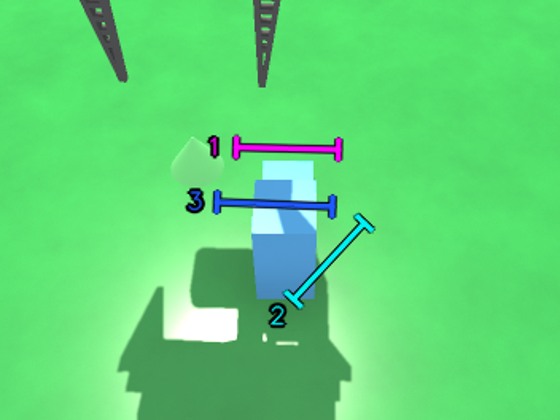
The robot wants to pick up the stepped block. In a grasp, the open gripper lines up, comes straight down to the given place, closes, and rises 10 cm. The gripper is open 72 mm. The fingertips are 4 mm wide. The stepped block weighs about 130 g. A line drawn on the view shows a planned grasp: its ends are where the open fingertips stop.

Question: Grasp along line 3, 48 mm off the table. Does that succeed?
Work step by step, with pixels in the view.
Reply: Open fingertips: (217, 202) and (332, 206)
Way in: clear.
The fingers overlap it by 23 mm from their tips.
Width at the pads: 36 mm
Once gripped, the pads press on it head-on.
Weight: about 130 g
Center of mass: (286, 229), 5 mm horizontally from the middle of where it's gripped
The pads can hold that.
Answer: Yes
